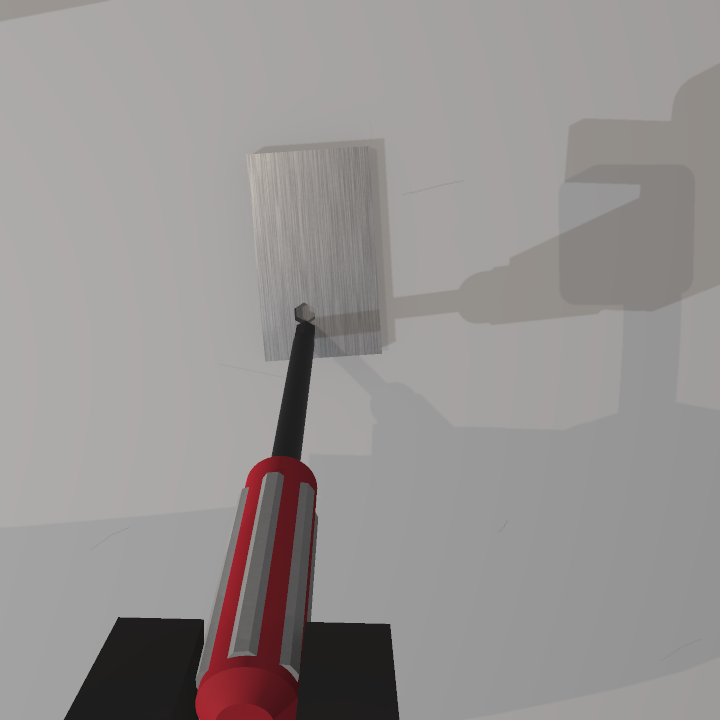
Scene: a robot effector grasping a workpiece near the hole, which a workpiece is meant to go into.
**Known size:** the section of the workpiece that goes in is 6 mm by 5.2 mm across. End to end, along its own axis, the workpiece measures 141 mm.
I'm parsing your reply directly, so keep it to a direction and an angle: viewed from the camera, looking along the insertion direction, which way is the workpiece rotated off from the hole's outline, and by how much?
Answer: clockwise 6°
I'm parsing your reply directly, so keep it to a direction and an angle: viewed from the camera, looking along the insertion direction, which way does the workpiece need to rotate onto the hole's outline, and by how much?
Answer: counterclockwise 6°
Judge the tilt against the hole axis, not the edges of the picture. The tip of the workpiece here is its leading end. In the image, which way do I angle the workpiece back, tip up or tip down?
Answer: Tip down
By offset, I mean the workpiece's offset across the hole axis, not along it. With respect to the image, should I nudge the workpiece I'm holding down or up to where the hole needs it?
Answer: up
